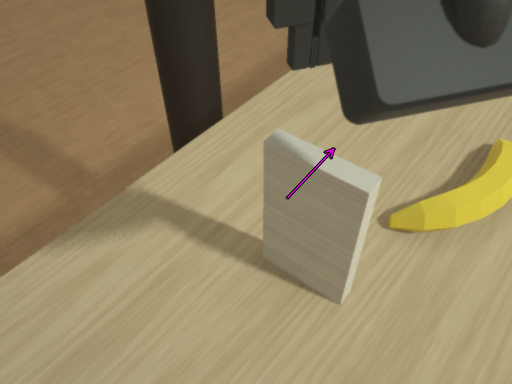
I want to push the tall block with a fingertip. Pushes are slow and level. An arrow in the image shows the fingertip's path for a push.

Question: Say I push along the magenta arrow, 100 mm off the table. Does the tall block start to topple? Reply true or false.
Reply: true
